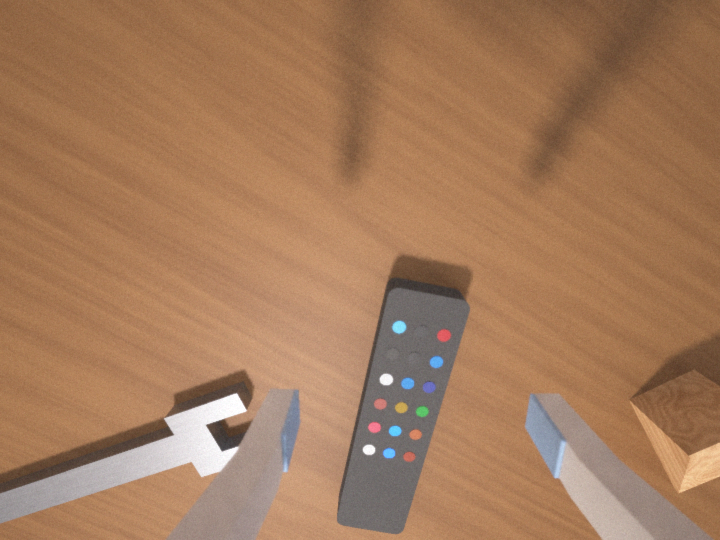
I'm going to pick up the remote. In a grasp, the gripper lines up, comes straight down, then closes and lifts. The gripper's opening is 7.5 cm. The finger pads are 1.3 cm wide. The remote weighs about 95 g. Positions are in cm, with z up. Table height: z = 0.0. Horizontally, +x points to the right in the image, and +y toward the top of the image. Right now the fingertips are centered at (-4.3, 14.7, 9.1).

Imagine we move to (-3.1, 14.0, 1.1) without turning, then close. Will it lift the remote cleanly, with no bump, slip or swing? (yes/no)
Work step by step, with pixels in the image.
Open fingertips: (348, 324) and (487, 326)
Their height above the table: 1.1 cm
Way in: clear.
The fingers overlap it by 0.6 cm from their tips.
Width at the pads: 4.5 cm
Once gripped, the pads press on it about 10° from head-on.
Weight: about 95 g
Center of mass: (395, 415), 6.0 cm horizontally from the middle of where it's gripped
The pads can hold that.
Answer: yes
